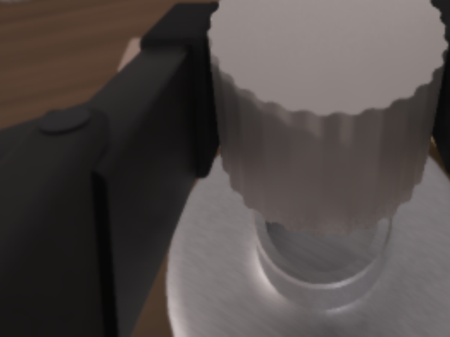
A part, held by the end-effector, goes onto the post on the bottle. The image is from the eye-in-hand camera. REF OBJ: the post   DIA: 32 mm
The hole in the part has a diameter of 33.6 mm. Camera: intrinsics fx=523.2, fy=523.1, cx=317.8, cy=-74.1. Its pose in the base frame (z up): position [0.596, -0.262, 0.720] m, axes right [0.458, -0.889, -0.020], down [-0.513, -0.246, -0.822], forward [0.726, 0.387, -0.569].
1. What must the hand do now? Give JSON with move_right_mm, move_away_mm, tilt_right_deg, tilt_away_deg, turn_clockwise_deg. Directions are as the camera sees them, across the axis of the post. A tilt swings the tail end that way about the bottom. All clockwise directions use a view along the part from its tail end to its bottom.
{"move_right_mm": -0.7, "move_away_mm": 3.9, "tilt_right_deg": -2, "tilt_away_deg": -6, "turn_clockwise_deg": 0}
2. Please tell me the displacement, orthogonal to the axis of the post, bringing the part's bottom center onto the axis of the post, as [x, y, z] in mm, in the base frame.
[3.1, 2.5, 0.0]
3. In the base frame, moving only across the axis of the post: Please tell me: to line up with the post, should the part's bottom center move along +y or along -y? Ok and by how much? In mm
3 mm +y
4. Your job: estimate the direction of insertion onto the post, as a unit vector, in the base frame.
[0.00, 0.00, -1.00]
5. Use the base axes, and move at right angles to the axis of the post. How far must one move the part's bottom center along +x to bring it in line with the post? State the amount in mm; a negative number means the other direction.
3
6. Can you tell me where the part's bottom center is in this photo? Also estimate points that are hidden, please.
(323, 134)
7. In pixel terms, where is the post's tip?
(322, 208)
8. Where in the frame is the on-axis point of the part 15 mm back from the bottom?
(325, 74)
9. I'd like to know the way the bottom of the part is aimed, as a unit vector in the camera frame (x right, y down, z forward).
[-0.02, 0.88, 0.48]
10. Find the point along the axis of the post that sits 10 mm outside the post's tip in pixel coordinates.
(321, 184)
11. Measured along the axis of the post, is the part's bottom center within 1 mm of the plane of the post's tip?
no
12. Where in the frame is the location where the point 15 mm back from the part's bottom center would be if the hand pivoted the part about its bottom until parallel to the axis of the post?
(322, 81)
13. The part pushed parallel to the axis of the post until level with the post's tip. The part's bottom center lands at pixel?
(325, 226)
